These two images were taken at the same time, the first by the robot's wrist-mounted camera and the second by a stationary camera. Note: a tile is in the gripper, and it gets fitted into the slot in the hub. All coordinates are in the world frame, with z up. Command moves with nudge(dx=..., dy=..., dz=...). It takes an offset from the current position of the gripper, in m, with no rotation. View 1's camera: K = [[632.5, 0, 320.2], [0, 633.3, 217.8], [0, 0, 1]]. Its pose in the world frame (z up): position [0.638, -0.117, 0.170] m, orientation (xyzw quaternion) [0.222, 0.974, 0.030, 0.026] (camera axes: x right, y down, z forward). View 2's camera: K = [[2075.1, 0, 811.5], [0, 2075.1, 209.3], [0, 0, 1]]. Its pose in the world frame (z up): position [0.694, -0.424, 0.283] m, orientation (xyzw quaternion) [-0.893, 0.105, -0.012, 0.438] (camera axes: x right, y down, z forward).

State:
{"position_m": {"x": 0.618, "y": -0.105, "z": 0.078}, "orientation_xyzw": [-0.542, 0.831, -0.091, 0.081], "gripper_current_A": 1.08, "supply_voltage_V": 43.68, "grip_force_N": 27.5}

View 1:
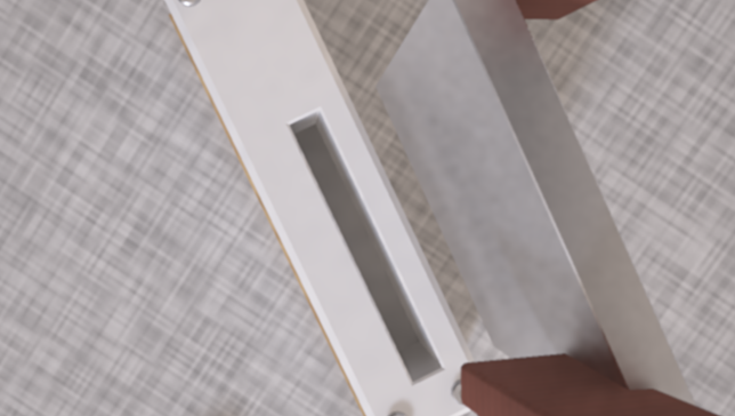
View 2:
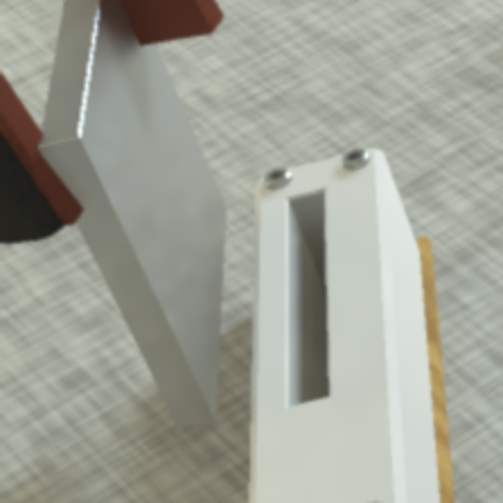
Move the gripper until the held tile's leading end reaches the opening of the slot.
nudge(dx=0.020, dy=0.000, dz=0.001)
